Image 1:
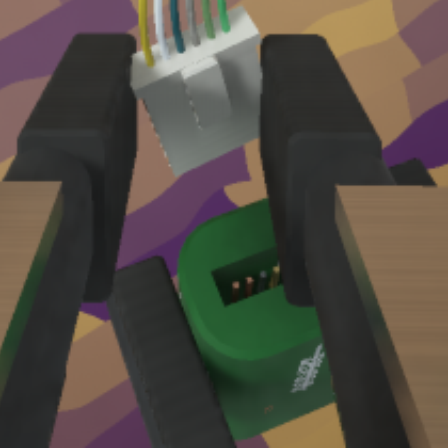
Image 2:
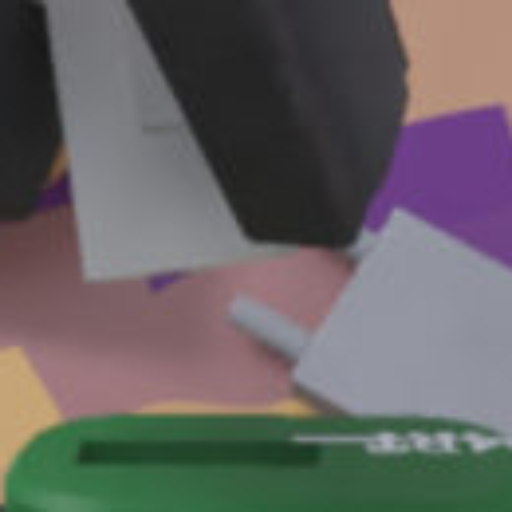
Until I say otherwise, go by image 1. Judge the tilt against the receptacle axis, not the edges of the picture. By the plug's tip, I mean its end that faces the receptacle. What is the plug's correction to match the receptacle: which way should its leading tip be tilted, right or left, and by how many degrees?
Left, 11 degrees
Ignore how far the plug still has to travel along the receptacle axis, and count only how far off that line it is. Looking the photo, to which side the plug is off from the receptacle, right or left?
Left
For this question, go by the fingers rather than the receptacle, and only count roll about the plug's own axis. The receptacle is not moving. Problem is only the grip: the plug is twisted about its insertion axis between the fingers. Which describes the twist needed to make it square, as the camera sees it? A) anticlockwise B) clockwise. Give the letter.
B
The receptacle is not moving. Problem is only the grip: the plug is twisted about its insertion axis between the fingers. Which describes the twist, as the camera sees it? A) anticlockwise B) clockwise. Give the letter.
A
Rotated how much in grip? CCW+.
+23°
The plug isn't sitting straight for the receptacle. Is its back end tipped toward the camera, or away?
Away
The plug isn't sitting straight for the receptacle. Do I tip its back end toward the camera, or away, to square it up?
Toward
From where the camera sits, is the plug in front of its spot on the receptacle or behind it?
behind
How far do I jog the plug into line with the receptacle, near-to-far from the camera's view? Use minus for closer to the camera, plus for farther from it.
-13.2 mm
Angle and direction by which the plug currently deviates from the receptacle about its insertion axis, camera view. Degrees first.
2° counterclockwise
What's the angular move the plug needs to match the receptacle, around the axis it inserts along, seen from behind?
2 degrees clockwise
